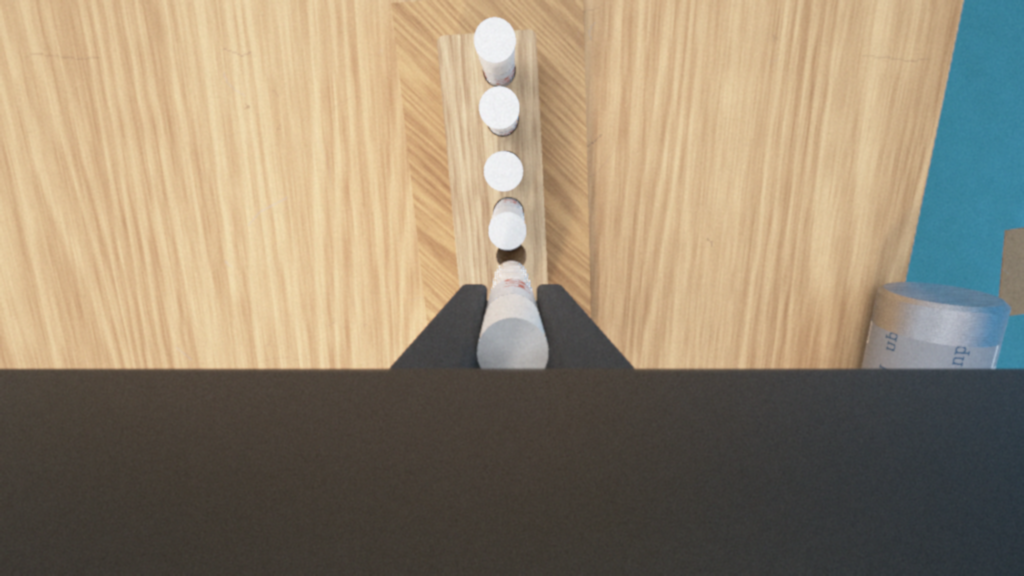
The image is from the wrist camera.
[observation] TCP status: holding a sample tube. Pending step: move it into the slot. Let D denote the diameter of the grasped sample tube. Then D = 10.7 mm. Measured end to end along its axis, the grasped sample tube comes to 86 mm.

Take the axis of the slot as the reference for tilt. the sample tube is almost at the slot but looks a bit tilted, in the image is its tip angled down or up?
its tip is angled down.
